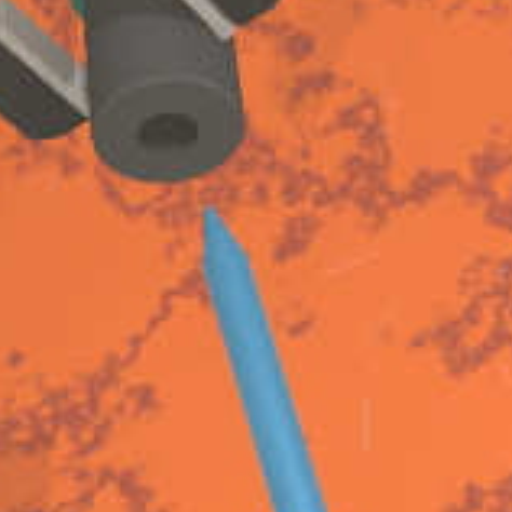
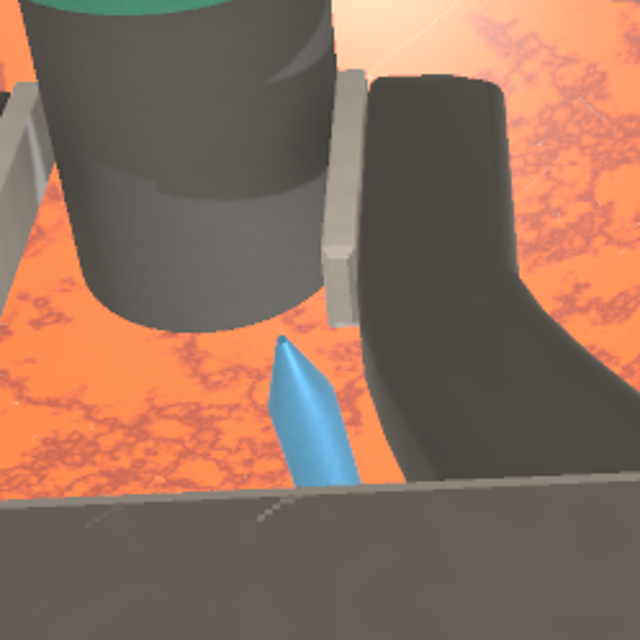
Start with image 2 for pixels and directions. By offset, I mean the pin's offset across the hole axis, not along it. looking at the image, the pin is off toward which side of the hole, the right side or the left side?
the right side

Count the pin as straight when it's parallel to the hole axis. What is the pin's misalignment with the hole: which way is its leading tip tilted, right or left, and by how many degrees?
Left, 6 degrees

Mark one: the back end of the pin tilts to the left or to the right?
right

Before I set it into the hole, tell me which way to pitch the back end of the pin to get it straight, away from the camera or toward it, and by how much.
Toward the camera by 9°

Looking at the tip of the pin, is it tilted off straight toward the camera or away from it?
Toward

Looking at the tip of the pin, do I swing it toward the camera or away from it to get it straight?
Away

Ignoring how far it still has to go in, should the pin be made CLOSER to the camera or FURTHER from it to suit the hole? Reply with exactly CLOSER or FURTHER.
CLOSER
